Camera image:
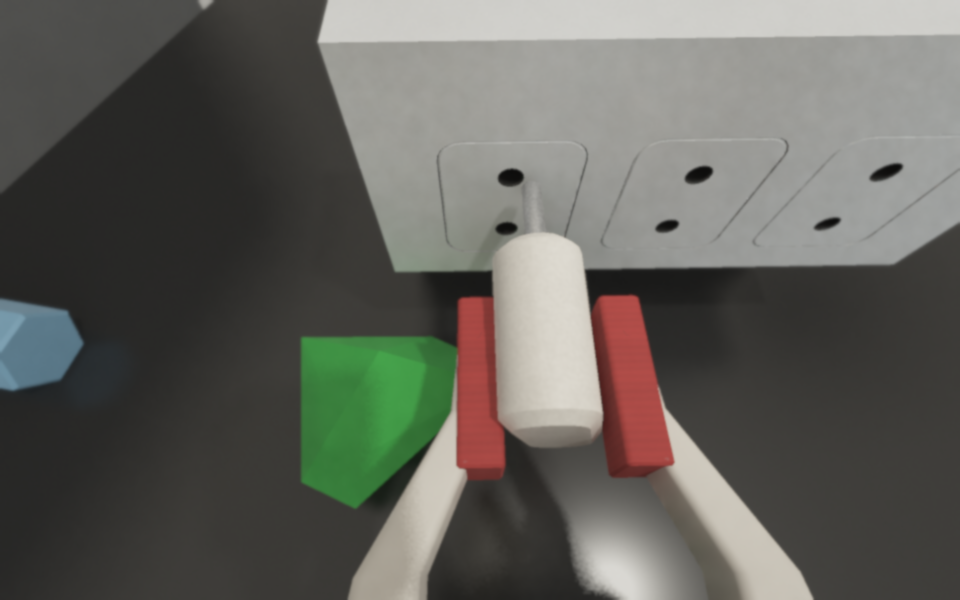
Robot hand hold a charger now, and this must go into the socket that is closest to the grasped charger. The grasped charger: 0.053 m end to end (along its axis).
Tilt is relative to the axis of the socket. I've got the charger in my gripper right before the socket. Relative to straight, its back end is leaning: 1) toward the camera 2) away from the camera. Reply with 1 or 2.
2
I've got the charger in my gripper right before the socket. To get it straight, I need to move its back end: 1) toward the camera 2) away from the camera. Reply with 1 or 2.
1
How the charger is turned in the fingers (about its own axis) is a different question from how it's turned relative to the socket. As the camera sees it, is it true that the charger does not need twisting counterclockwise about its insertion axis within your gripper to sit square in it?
Yes
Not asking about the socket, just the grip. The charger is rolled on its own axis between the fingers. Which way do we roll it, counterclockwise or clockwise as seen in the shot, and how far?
Clockwise, 14°
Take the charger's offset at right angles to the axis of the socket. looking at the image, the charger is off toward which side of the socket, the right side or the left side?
the right side
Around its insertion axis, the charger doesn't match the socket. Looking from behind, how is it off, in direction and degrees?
Counter-clockwise by 14°
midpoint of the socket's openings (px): (508, 205)
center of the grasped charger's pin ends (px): (536, 210)
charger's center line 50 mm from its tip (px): (554, 424)
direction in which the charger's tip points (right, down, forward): [-0.02, -0.91, 0.41]
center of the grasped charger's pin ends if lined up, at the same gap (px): (508, 212)
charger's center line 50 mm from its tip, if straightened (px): (556, 421)
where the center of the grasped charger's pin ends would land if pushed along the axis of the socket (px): (535, 202)
